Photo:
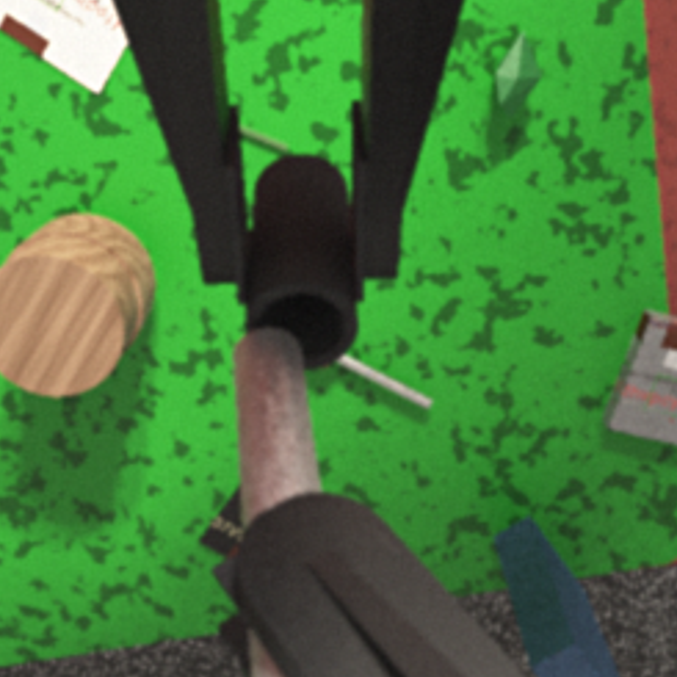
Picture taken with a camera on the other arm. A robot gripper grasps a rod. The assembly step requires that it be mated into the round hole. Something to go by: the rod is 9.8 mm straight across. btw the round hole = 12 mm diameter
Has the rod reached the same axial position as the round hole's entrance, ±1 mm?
yes
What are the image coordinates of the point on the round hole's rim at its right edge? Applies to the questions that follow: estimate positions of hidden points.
(344, 330)
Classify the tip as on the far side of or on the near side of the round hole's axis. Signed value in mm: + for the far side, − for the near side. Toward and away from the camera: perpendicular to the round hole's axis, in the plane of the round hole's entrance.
4.2
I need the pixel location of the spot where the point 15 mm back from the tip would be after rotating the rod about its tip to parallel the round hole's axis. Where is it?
(263, 431)
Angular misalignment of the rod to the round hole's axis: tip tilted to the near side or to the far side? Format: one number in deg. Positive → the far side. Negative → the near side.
0.3
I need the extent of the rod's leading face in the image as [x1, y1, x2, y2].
[232, 328, 300, 379]
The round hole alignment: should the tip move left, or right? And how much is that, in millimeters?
4.8 mm right
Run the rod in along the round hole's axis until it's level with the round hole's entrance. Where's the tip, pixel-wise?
(266, 351)
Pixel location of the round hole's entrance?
(301, 329)
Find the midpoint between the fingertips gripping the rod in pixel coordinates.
(276, 563)
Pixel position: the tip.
(266, 354)
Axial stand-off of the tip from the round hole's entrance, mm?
0.6 mm
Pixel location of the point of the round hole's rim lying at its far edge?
(300, 361)
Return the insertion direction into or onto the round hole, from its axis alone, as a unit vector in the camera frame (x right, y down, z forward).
[0.00, -0.65, 0.76]
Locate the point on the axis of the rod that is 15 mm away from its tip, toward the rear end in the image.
(274, 430)
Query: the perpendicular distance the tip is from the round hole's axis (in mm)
6.4
